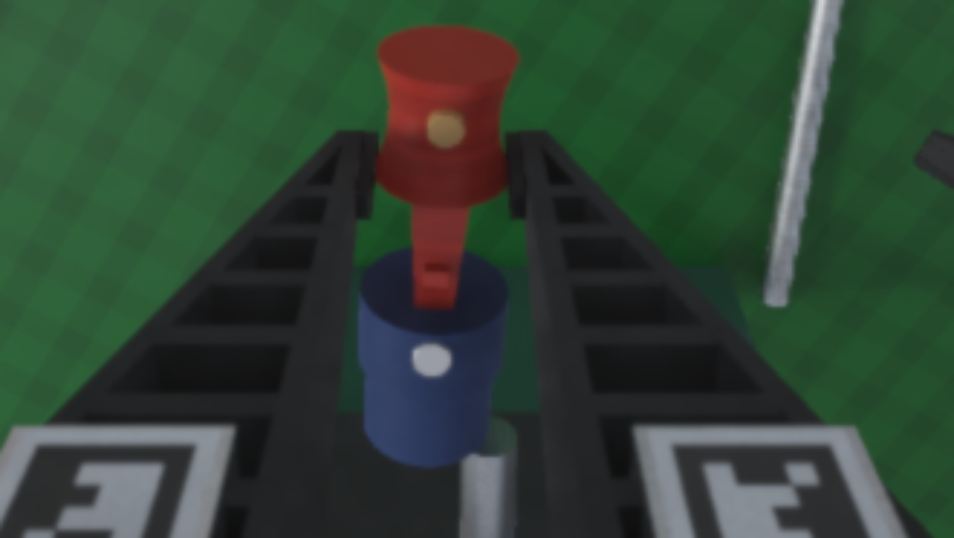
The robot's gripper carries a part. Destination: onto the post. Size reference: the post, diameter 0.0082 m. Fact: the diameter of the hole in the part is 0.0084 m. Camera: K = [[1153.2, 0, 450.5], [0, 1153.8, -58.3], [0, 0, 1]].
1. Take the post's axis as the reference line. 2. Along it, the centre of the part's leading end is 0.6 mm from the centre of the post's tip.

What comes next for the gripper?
Swing the part's back end 3° to the left, pivoting on its leading end. Shift the part 9 mm to the right and 2 mm nearer to the camera. Then slide it straight on.
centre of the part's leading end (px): (426, 421)
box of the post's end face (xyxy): [460, 416, 517, 457]
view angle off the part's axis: 49°
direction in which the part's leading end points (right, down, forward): [-0.06, 0.95, 0.32]
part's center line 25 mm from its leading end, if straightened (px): (425, 275)
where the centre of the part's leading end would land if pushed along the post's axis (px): (426, 424)
